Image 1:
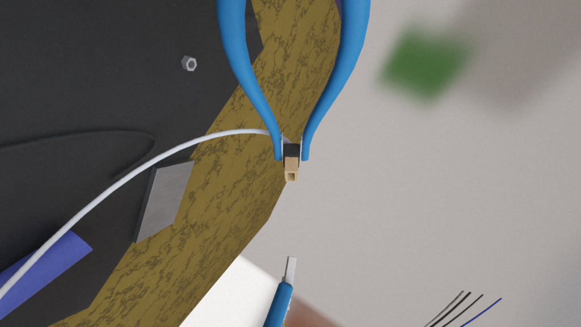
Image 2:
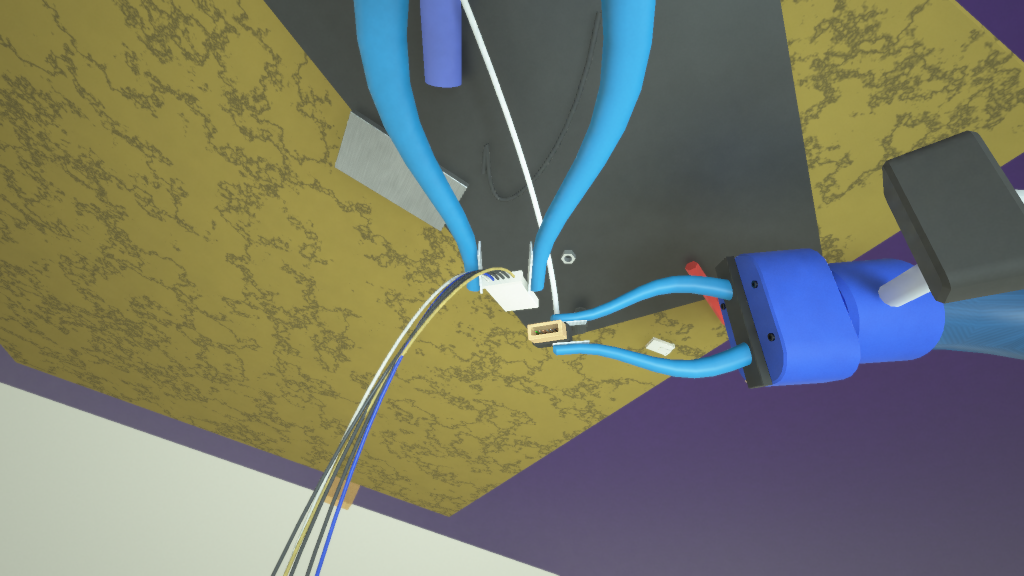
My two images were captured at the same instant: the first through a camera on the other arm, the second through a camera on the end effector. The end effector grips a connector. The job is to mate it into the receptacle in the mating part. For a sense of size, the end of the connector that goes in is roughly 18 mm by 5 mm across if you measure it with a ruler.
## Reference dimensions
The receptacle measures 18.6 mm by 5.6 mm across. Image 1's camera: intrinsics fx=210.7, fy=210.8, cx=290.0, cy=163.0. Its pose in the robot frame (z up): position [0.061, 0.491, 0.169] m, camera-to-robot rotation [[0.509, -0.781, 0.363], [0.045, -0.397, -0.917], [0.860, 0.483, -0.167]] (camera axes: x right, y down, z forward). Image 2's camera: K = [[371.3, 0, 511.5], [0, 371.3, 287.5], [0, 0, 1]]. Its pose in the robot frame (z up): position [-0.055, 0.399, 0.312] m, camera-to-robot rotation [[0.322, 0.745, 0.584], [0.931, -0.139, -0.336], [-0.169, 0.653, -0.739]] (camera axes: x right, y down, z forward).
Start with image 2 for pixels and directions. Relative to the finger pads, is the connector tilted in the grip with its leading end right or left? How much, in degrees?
Right, 22 deg
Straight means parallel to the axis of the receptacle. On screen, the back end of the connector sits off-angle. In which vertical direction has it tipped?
Up
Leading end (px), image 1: [291, 256]
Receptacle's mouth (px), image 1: [291, 177]
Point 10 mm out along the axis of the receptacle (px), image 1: [291, 189]
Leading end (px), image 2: [521, 305]
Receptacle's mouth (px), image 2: [544, 329]
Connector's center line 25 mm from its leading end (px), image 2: [503, 281]
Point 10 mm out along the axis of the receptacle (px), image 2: [539, 326]
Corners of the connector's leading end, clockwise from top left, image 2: [505, 303], [538, 298], [538, 307], [505, 311]
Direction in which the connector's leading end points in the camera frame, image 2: [0.36, 0.47, 0.81]
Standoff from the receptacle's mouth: 58 mm
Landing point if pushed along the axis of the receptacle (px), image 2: [552, 330]
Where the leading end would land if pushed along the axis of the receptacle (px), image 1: [292, 174]
